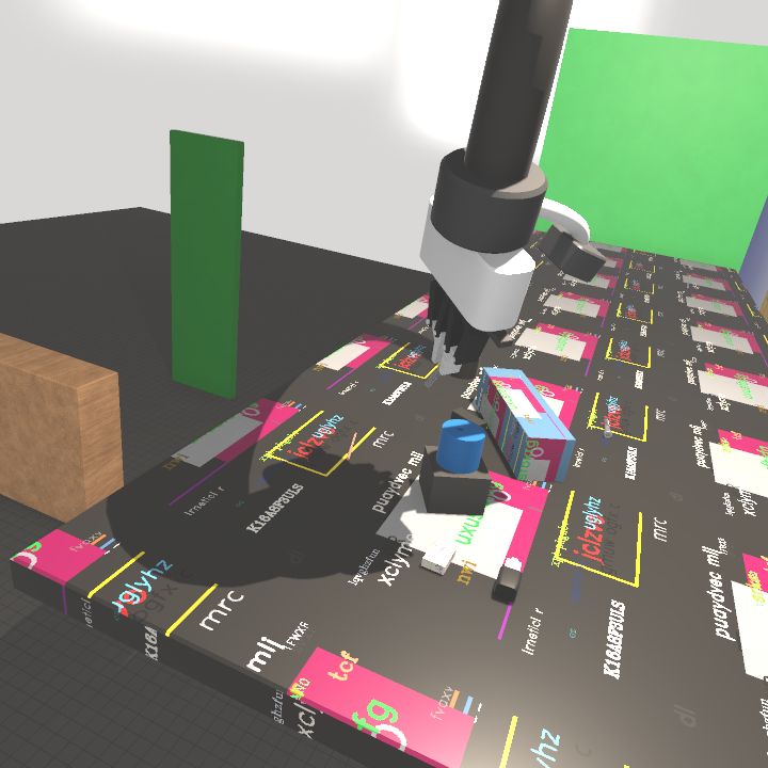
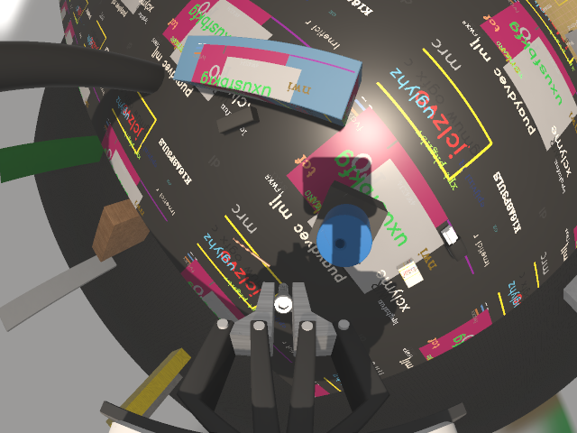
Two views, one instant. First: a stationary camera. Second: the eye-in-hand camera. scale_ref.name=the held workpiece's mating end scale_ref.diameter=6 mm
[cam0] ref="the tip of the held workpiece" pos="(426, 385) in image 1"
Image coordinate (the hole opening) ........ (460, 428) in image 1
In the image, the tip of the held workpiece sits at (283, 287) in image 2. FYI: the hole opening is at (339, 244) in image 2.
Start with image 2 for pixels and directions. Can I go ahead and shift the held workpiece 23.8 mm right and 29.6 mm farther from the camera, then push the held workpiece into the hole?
No. That move goes the wrong way. Swing the held workpiece's rear end 9° left and 27° farther from the camera, pivoting on its tip. Shift the held workpiece 23.8 mm right and 29.6 mm closer to the camera. Then push it straight in.
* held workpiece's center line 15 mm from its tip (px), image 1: (437, 373)
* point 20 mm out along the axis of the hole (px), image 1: (464, 407)
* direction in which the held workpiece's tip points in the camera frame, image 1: [-0.57, 0.71, 0.42]
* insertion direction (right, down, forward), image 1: [-0.13, 0.90, 0.41]
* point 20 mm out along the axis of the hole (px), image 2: (337, 257)
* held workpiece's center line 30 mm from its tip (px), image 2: (283, 299)
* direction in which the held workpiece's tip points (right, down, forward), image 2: [-0.02, 0.10, 1.00]
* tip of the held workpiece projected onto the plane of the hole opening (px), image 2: (295, 266)
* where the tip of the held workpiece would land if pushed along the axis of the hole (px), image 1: (421, 414)
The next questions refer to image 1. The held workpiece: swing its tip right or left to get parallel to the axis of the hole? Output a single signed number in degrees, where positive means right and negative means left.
28
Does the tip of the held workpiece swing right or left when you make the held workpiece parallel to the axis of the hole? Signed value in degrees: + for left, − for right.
-28
